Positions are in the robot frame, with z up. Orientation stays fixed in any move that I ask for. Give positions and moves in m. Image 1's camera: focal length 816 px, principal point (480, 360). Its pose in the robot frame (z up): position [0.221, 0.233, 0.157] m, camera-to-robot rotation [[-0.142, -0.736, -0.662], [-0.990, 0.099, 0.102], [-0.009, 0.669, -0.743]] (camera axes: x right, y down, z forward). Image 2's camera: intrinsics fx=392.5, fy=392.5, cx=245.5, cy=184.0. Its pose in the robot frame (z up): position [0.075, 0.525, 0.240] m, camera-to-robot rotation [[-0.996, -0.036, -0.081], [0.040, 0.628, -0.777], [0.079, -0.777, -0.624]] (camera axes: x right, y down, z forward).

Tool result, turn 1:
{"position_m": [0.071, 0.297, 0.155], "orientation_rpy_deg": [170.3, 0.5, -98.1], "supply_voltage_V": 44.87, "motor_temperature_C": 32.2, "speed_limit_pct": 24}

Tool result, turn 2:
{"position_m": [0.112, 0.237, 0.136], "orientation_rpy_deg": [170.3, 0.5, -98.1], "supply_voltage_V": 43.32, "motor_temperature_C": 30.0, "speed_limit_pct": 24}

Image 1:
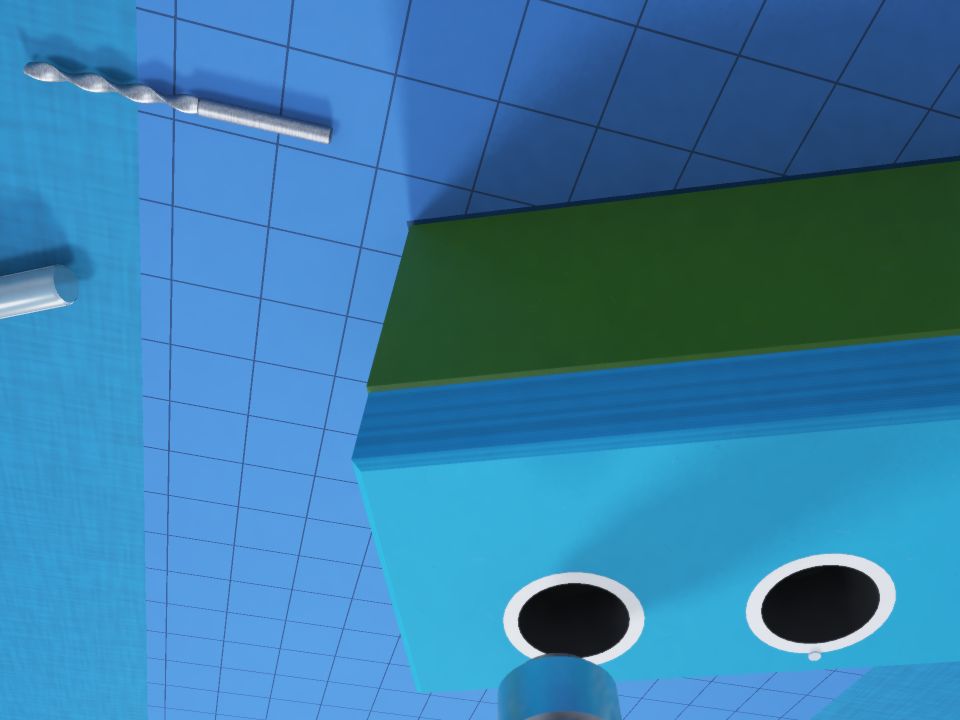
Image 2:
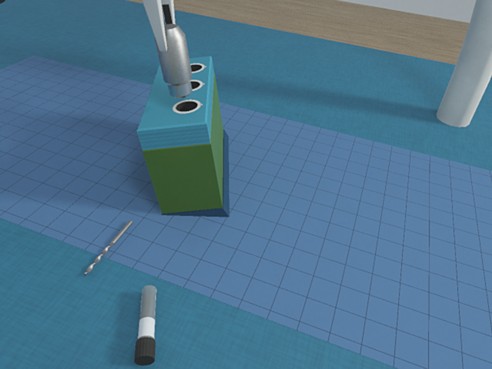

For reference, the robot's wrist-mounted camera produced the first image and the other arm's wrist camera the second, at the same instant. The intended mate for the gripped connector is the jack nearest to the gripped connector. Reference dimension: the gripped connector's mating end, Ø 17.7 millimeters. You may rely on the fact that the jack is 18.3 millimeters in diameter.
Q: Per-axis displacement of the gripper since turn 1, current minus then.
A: [0.041, -0.060, -0.019]
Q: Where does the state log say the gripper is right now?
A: [0.112, 0.237, 0.136]
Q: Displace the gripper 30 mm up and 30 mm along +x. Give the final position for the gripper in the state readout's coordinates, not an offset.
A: [0.142, 0.237, 0.166]
